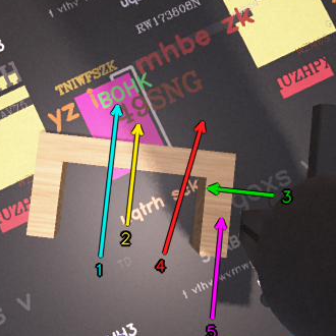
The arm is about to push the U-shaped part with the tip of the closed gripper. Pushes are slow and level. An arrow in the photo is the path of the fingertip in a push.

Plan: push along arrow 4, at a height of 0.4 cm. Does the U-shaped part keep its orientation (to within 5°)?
No
